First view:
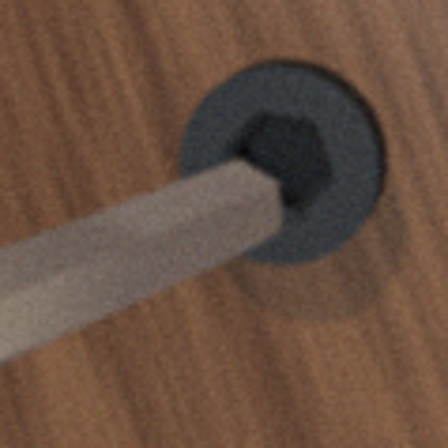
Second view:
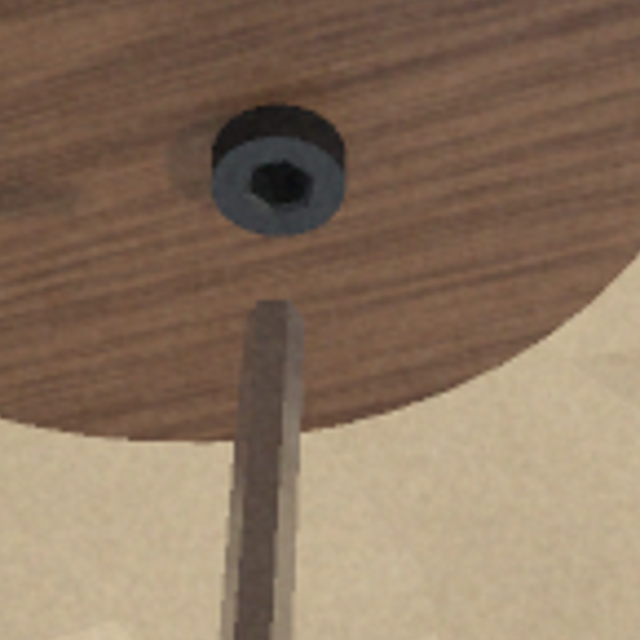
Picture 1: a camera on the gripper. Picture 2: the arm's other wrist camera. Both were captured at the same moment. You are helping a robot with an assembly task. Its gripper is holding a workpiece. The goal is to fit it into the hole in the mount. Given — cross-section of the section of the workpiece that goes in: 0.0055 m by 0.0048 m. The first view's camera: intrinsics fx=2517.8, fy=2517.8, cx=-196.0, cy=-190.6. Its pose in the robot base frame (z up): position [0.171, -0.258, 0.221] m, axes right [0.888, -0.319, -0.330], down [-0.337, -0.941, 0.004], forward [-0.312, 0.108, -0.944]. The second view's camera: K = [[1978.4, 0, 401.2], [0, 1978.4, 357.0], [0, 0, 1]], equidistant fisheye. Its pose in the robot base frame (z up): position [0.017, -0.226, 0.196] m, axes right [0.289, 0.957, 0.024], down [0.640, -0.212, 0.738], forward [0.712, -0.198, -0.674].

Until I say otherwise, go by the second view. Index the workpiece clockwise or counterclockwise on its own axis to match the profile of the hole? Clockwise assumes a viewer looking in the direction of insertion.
counterclockwise
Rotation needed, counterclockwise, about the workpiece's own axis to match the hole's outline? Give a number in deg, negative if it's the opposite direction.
17
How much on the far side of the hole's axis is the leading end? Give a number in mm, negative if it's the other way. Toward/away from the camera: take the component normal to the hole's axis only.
1
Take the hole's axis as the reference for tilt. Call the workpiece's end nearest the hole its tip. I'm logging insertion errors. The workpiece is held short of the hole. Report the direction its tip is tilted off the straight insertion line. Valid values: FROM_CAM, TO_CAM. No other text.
FROM_CAM
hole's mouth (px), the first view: (277, 165)
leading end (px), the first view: (243, 204)
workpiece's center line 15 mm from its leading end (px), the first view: (140, 247)
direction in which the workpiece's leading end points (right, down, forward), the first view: [0.52, -0.02, 0.85]
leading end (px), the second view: (274, 319)
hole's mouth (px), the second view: (278, 187)
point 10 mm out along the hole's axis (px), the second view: (276, 260)
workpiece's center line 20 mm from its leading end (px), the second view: (266, 455)
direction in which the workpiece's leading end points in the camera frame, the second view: [-0.02, -0.58, 0.81]
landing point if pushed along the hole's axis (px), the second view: (278, 192)
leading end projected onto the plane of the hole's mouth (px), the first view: (286, 165)
